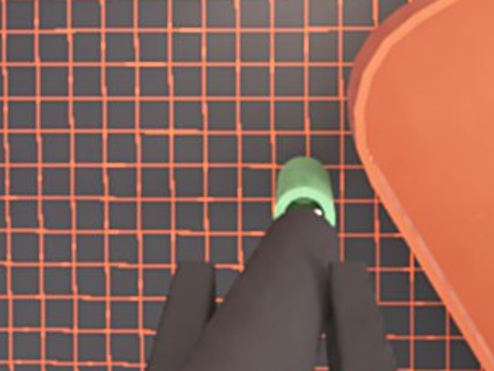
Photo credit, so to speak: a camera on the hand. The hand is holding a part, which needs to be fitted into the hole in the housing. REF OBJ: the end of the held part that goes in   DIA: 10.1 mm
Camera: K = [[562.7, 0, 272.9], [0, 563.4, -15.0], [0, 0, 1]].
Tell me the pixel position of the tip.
(317, 213)
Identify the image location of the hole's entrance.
(304, 217)
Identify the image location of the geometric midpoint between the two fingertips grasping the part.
(271, 301)
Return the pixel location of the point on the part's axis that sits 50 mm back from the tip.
(280, 300)
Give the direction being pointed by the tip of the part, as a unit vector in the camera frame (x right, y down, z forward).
[0.21, 0.08, 0.97]
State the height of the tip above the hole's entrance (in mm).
1.2 mm
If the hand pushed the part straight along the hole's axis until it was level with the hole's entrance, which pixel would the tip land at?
(316, 211)
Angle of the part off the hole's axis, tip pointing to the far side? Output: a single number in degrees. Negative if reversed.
+6
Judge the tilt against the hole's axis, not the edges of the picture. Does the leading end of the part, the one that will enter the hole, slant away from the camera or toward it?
away
